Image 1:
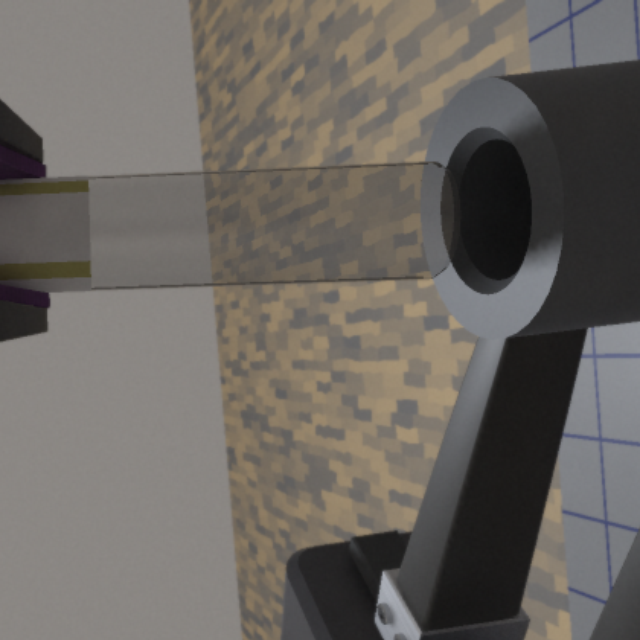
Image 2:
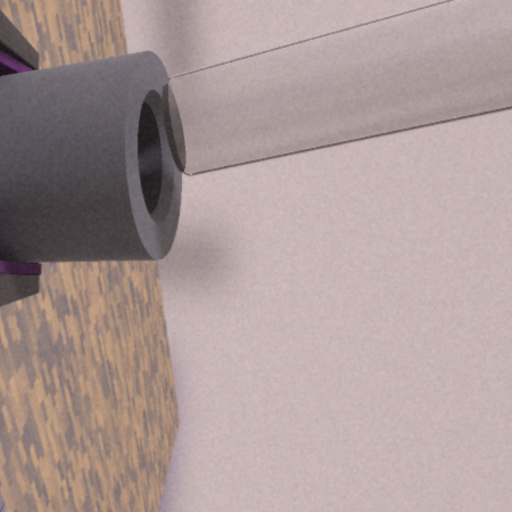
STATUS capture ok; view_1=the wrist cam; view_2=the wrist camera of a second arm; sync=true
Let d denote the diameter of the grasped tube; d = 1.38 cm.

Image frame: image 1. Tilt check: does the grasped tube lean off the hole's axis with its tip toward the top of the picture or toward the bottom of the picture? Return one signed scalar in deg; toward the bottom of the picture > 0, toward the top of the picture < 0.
+5
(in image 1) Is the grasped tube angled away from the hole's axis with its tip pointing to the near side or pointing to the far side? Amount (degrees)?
Near side, 6°
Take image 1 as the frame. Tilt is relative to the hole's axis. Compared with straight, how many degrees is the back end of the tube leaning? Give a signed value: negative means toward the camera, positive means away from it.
+6°
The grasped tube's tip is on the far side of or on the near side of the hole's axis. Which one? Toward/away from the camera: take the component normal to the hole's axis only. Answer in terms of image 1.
Far side
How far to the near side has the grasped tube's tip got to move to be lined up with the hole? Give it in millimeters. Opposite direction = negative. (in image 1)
+4.0
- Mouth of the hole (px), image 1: (482, 212)
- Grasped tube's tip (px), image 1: (439, 220)
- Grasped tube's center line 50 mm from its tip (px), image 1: (20, 236)
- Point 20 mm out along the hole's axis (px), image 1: (310, 233)
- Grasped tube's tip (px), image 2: (174, 128)
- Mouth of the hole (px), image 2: (157, 157)
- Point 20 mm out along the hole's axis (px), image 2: (311, 143)
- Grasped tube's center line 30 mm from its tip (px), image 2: (429, 66)
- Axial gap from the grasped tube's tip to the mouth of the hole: 3.0 mm
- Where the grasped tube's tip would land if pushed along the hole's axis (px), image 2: (153, 130)
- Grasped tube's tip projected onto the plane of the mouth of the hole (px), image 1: (463, 217)
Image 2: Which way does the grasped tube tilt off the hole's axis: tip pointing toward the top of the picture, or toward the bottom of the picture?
Down
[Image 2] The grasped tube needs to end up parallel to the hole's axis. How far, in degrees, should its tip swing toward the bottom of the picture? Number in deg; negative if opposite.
-7
